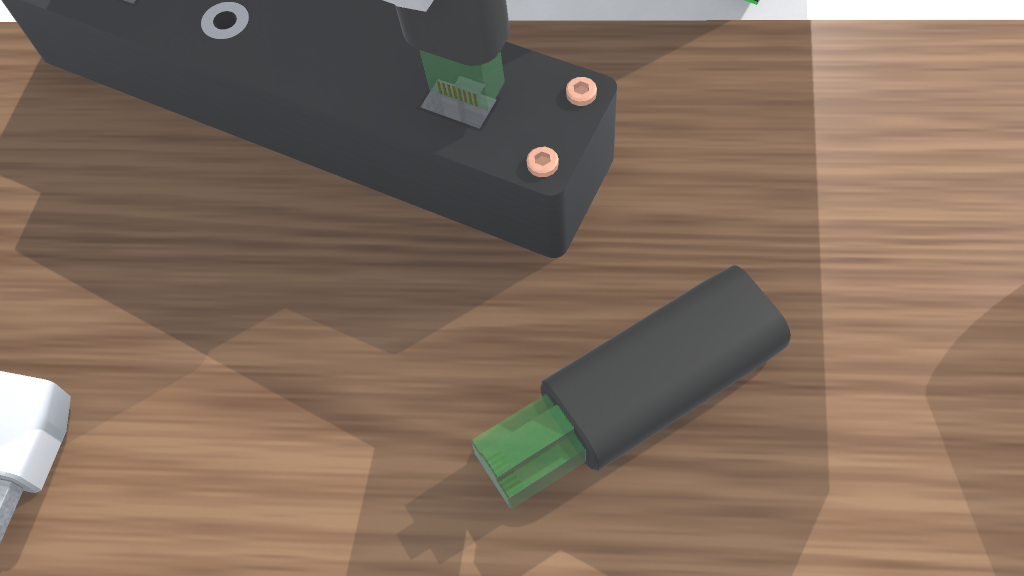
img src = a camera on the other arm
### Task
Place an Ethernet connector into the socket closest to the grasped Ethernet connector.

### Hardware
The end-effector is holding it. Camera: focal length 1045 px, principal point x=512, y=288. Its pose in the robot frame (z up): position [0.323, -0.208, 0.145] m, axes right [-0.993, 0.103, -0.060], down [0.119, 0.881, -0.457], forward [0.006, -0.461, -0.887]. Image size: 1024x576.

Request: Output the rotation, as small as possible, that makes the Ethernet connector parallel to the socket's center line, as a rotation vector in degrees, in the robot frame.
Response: [2, -1, 0]
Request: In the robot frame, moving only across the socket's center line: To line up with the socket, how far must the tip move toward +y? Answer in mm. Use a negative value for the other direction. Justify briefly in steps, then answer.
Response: Move to the right ≈ -2.0 mm, along [-1.00, -0.05, 0.00]
Move away from the viewer ≈ -0.7 mm, along [0.05, -1.00, 0.00]
y: -2.0 × -0.05 + -0.7 × -1.0 = 0.8 mm
Answer: 0.8
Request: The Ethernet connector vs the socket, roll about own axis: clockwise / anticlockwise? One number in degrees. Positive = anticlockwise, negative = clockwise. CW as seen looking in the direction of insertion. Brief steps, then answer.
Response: Across its tip, its midline runs from x=438, y=76 to x=496, y=96
Matched to the socket, that would run from x=438, y=76 to x=496, y=97
So it's rolled about 0°
Answer: 0
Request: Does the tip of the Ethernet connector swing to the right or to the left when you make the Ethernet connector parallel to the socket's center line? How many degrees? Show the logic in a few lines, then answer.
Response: Tip at x=467, y=86
20 mm back along its center line: x=452, y=11
If it were straight, that would be at x=454, y=7
The difference has a component of 3.1 px to the left
At about 6.3 px/mm, that's 3.1 / 6.3 = 0.5 mm
Its upper end leans asin(0.5 / 20) = 1° that way, so its tip points to the right
Answer: Left, 1 degree
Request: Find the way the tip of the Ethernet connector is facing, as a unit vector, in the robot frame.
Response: [-0.02, -0.04, -1.00]
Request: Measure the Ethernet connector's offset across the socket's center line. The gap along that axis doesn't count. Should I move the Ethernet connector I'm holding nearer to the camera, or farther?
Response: I should move it nearer.
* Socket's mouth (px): x=458, y=103
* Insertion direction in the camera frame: [0.06, 0.46, 0.89]
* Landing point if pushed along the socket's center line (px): x=469, y=98
